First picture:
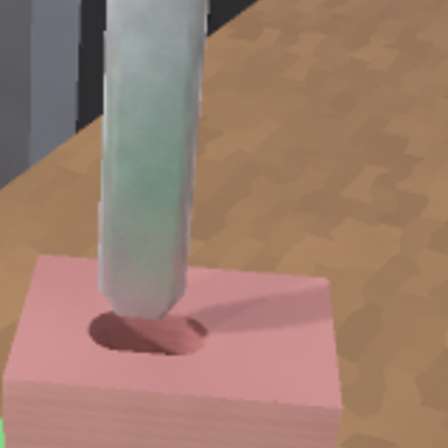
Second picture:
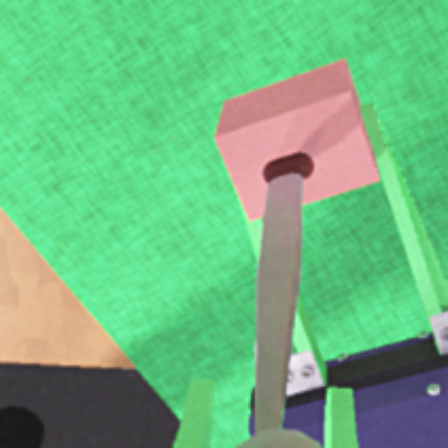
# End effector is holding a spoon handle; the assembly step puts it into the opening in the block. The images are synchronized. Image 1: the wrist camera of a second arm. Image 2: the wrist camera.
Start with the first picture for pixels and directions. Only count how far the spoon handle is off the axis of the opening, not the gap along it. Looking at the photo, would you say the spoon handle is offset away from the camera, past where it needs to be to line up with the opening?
No
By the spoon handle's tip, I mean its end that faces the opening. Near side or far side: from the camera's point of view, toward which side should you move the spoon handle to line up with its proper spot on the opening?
Far side
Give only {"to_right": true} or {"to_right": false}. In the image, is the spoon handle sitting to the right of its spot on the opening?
{"to_right": false}
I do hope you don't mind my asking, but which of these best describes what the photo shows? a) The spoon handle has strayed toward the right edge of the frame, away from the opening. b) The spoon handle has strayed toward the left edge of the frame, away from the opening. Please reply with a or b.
b
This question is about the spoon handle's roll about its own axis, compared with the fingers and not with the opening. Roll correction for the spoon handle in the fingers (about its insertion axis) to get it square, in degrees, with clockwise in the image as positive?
23°
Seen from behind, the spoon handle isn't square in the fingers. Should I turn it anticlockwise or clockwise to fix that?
clockwise
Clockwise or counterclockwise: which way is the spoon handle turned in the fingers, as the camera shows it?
counterclockwise
